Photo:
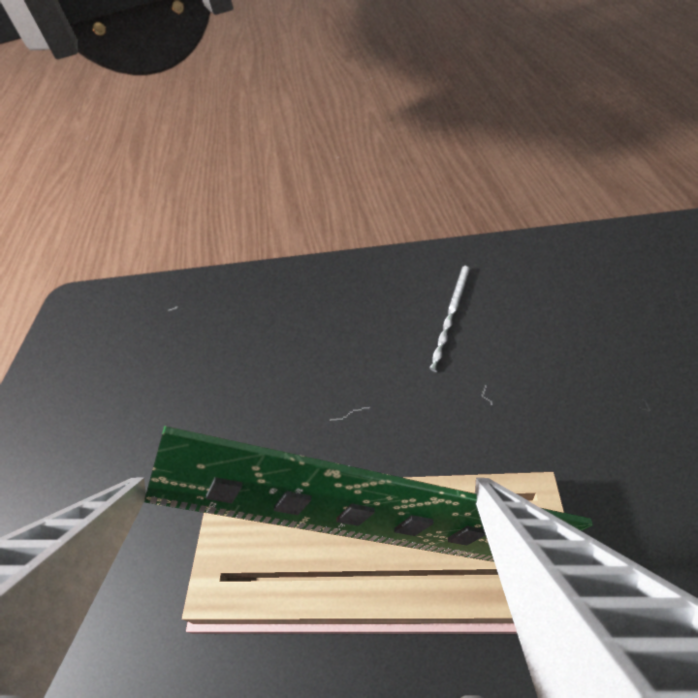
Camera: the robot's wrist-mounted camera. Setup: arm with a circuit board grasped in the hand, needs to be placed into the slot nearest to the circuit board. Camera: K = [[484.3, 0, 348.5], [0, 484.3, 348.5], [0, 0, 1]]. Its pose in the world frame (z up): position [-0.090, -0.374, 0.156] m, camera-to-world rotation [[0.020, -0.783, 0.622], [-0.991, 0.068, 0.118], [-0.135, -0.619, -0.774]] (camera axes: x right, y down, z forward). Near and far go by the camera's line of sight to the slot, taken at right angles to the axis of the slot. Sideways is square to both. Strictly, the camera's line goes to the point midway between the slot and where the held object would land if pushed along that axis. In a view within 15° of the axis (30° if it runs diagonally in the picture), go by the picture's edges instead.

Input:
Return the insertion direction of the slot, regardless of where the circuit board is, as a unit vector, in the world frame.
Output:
[0.00, 0.00, -1.00]

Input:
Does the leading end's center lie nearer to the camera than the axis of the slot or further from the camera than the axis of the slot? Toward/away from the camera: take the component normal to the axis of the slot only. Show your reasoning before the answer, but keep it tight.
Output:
Leading end at x=346, y=534, slot at x=380, y=575
Gap along the axis ≈ 28.1 mm
Pushed straight in, it lands at x=360, y=566
Its miss has a component of 16.1 px further from the camera
Scale that way ≈ 3.78 px/mm
Offset = 16.1 / 3.78 = 4.3 mm
Final answer: Further

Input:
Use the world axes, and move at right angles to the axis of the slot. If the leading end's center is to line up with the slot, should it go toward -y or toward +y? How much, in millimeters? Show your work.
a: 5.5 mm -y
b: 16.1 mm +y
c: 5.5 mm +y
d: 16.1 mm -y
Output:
Move to the right ≈ 4.2 mm, along [0.37, -0.93, 0.00]
Move further from the camera ≈ -4.3 mm, along [0.93, 0.37, 0.00]
y: 4.2 × -0.93 + -4.3 × 0.37 = -5.5 mm
Final answer: a

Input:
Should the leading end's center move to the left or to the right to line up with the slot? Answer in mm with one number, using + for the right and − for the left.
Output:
4.2

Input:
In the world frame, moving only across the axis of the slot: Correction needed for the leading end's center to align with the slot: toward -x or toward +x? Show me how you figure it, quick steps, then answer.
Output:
Move to the right ≈ 4.2 mm, along [0.37, -0.93, 0.00]
Move further from the camera ≈ -4.3 mm, along [0.93, 0.37, 0.00]
x: 4.2 × 0.37 + -4.3 × 0.93 = -2.4 mm
Final answer: -x

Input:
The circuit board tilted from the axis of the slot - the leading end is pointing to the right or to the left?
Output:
Left

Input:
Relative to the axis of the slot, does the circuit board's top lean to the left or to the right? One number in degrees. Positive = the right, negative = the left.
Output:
30

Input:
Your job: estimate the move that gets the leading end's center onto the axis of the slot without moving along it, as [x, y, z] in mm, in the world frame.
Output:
[-2.4, -5.5, 0.0]

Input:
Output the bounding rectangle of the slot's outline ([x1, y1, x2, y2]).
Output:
[224, 568, 549, 581]

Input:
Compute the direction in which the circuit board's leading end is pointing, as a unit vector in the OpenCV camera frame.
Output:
[-0.40, 0.60, 0.70]

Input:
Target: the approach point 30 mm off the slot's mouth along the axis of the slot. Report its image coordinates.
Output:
x=369, y=541

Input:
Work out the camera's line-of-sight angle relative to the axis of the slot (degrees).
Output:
14
